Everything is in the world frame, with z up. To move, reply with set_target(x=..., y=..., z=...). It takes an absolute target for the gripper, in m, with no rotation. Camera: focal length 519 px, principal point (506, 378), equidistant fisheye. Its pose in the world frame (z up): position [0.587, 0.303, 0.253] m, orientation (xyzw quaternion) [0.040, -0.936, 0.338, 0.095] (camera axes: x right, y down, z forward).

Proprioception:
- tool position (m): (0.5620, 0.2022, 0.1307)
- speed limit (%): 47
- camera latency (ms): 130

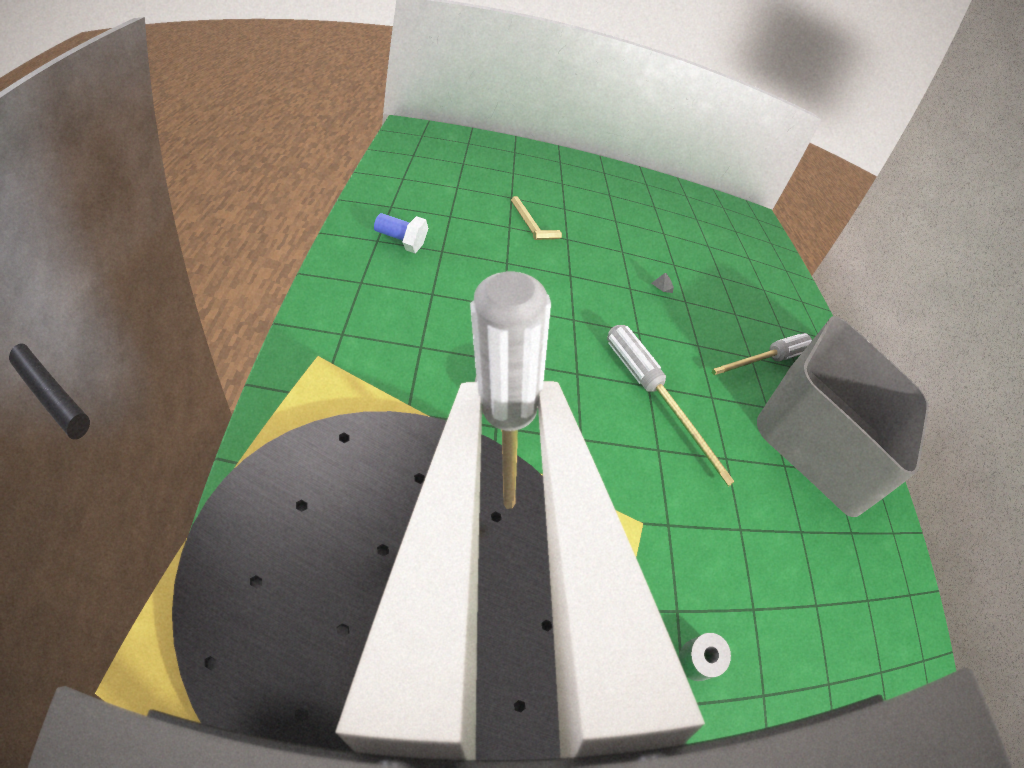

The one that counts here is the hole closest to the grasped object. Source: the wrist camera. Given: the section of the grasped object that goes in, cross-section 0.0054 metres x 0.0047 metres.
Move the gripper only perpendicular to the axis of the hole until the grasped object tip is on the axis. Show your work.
Now at (0.5620, 0.2022, 0.1307)
Move by (0.0001, -0.0003, 0.0000)
x: 0.5620 + 0.0001 = 0.5621
y: 0.2022 - 0.0003 = 0.2019
z: 0.1307 + 0.0000 = 0.1307
=> set_target(x=0.5621, y=0.2019, z=0.1307)
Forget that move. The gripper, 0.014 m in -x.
set_target(x=0.5480, y=0.2022, z=0.1307)
